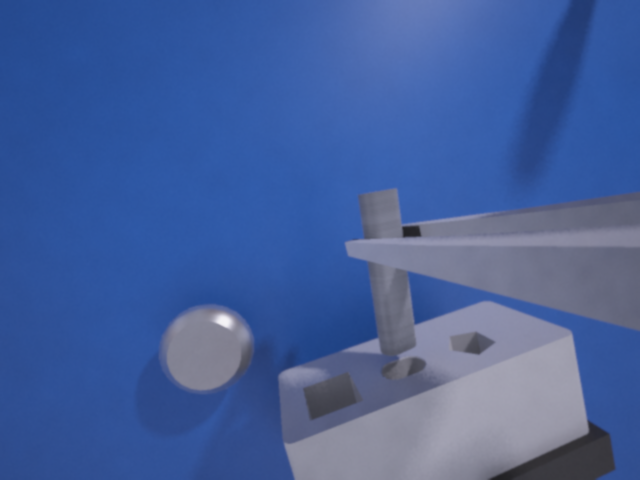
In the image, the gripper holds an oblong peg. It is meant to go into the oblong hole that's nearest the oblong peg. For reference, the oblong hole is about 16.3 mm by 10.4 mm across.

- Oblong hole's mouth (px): [403, 367]
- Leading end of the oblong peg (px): [398, 346]
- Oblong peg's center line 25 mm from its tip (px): [389, 281]
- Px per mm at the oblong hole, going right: 2.8
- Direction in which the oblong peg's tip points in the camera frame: [0.16, 0.98, 0.14]
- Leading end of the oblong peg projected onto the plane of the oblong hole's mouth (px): [402, 365]
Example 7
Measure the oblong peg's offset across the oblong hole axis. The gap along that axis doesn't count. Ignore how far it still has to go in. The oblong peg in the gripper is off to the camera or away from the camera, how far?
Away from the camera, 1.3 mm.
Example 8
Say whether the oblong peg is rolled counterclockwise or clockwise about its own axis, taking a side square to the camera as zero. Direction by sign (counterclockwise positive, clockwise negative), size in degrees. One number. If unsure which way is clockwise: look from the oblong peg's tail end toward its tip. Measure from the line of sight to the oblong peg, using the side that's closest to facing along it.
35
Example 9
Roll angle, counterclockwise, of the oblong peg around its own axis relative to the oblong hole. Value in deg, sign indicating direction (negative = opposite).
13
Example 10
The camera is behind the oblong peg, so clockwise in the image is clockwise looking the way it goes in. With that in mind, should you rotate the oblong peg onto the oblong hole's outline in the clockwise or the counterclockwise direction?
Rotate it in the clockwise direction.
